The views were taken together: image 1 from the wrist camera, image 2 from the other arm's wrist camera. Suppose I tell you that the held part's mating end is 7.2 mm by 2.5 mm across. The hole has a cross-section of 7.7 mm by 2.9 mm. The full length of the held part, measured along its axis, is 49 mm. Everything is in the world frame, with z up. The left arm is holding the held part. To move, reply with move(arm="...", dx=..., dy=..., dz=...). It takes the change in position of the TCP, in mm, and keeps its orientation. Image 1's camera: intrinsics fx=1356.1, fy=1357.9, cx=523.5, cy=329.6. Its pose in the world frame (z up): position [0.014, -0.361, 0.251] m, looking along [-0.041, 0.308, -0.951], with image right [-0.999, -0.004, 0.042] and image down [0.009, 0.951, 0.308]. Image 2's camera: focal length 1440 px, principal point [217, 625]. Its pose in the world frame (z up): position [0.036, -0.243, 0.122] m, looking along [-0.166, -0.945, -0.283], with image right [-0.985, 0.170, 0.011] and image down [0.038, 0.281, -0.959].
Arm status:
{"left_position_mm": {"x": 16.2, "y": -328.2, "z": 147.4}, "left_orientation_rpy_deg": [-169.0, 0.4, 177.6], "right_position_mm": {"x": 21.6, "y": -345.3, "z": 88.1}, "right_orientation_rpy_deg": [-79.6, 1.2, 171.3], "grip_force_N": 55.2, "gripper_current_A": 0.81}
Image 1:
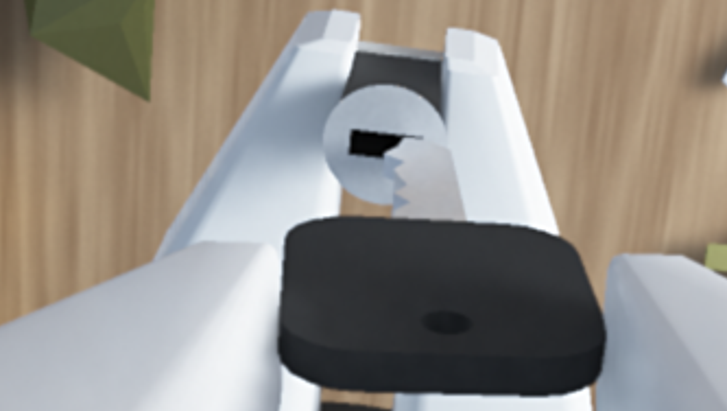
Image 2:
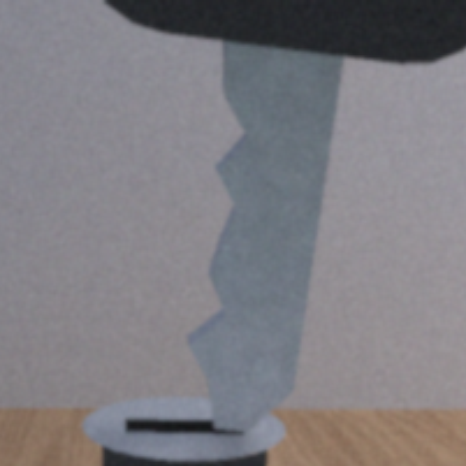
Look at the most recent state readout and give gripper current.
0.81 A
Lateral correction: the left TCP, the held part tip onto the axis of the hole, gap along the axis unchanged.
move(arm="left", dx=3.0, dy=-0.3, dz=0.0)
